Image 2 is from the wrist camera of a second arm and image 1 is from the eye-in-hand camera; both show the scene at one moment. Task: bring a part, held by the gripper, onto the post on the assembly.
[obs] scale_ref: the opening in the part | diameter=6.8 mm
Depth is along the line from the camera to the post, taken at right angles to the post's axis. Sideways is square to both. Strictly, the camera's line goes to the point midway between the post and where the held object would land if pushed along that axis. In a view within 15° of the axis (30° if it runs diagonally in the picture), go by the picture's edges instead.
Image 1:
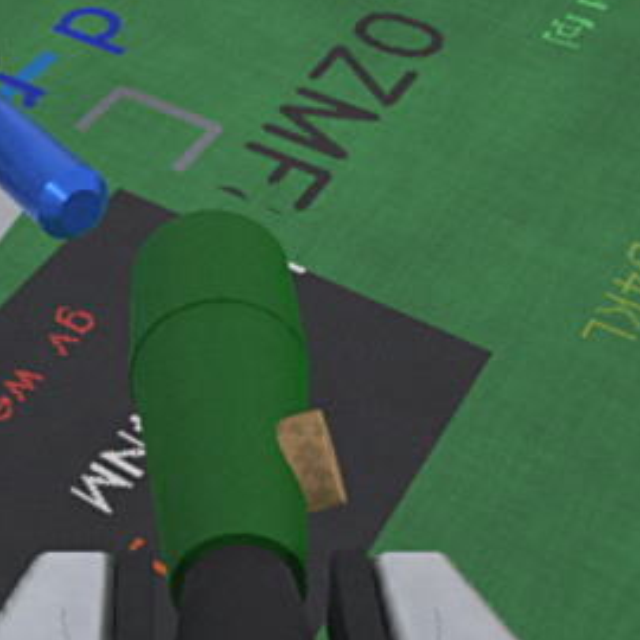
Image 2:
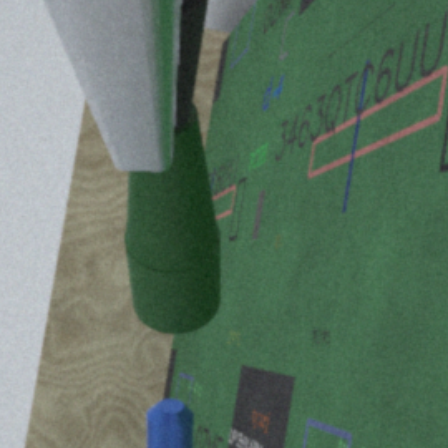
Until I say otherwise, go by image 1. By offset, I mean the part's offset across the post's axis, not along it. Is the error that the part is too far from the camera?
Yes
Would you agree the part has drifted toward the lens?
No
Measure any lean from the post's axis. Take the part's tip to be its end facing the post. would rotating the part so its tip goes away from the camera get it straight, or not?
no
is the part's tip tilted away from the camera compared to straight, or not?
yes
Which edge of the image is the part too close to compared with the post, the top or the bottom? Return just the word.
top
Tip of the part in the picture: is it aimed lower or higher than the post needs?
higher
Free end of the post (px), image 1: (80, 210)
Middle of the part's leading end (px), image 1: (210, 278)
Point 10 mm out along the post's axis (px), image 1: (140, 263)
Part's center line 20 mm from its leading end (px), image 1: (226, 448)
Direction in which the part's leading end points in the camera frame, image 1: [0.00, -0.39, 0.92]
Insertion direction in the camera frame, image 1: [-0.49, -0.34, 0.80]
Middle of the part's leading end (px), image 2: (176, 300)
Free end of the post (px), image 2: (170, 405)
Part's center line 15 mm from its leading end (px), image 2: (171, 222)
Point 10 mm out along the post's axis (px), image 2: (170, 338)
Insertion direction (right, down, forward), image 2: [0.01, 0.93, 0.37]
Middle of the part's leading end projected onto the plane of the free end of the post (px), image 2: (175, 392)
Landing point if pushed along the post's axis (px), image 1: (121, 203)
